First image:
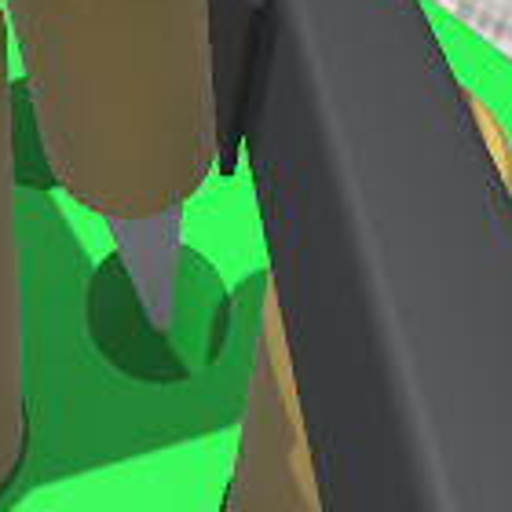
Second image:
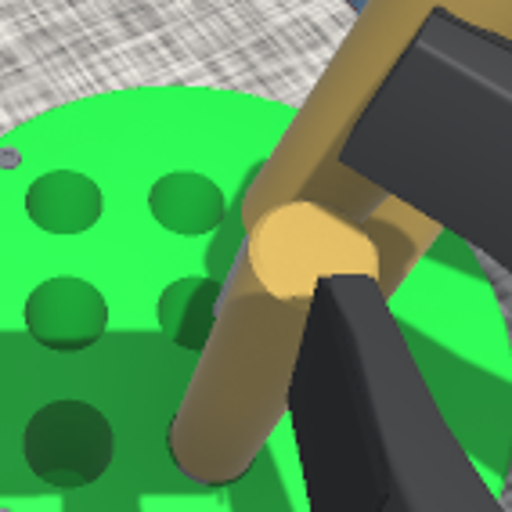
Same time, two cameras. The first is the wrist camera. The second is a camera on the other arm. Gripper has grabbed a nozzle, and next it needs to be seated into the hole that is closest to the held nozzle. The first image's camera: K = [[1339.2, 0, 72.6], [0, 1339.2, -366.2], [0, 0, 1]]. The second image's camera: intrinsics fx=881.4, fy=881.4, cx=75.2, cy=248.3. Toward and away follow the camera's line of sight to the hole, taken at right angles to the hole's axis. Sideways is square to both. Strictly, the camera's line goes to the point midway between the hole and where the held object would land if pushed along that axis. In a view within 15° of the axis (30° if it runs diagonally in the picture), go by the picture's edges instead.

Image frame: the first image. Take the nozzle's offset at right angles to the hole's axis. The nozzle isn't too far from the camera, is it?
No, it isn't.
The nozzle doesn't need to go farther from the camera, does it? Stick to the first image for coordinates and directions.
Yes, it does.
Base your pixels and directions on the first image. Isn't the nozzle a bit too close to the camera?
Yes
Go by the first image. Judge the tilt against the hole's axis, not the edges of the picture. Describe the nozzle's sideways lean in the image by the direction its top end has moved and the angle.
Left, 5°
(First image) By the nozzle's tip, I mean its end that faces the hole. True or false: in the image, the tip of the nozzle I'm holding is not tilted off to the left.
True
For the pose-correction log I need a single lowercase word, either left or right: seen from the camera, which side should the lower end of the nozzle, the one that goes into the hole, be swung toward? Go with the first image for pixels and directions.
left
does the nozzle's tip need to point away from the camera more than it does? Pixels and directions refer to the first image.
no
